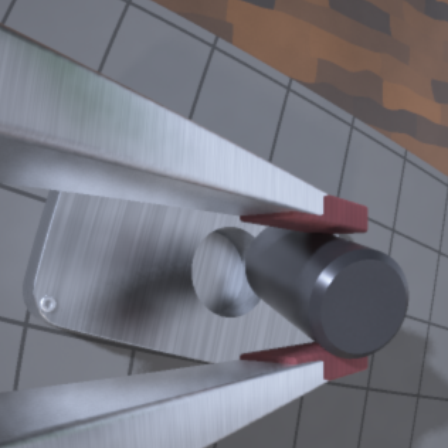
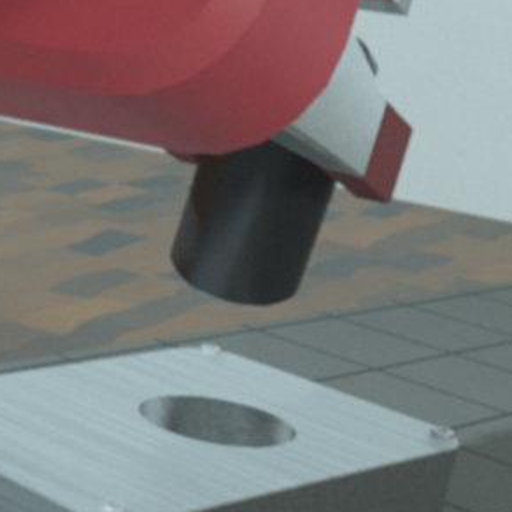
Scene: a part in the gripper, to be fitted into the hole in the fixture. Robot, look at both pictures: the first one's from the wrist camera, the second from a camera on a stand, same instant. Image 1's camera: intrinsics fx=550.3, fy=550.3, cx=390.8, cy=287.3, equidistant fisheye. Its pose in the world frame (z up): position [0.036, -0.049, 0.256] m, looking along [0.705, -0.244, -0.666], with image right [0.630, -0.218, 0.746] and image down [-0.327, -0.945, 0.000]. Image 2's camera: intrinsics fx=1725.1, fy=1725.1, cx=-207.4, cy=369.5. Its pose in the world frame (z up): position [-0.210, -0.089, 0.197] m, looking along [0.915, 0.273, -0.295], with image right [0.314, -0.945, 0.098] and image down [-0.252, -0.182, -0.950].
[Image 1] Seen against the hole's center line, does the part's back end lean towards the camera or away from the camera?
towards
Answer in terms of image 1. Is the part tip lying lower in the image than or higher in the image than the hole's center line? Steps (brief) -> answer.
Leading end at (283, 262), hole at (231, 272)
Gap along the axis ≈ 29.7 mm
Pushed straight in, it lands at (232, 265)
Its miss has a component of 6.3 px up in the image
Scale that way ≈ 2.91 px/mm
Offset = 6.3 / 2.91 = 2.2 mm
Answer: higher
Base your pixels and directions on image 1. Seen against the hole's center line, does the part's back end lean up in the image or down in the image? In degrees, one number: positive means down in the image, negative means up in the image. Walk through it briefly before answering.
Leading end at (283, 262)
50 mm back along its center line: (362, 306)
If it were straight, that would be at (411, 255)
The difference has a component of 46.8 px down in the image
At about 4.35 px/mm, that's 46.8 / 4.35 = 10.8 mm
Its back end leans asin(10.8 / 50) = 12° that way, so its leading end points up in the image
Answer: 12
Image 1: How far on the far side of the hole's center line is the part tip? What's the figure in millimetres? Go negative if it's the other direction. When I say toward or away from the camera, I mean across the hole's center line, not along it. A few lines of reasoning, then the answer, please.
Image 1: leading end at (283, 262), hole at (231, 272)
Image 2: leading end at (232, 275), hole at (216, 420)
Let g be the gap along the axis, d the offset away from image 1's camera, and s the offset downward in image 1
s ≈ -2.2 mm
In image 1 it looks 15.8 mm out along the axis: 0.52 g + 0.85 d + 0.01 s = 15.8
In image 2 it looks 28.7 mm out along the axis: 0.96 g + 0.28 d - 0.09 s = 28.7
Solving: g = 29.5 mm, d = 0.5 mm
Answer: 0.5
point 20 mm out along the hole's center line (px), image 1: (264, 270)
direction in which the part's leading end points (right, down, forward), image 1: [-0.52, -0.23, 0.82]
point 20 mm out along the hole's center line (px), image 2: (233, 325)
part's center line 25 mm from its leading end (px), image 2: (268, 166)
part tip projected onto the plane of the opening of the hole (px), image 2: (206, 417)
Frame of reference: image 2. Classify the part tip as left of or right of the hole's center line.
left
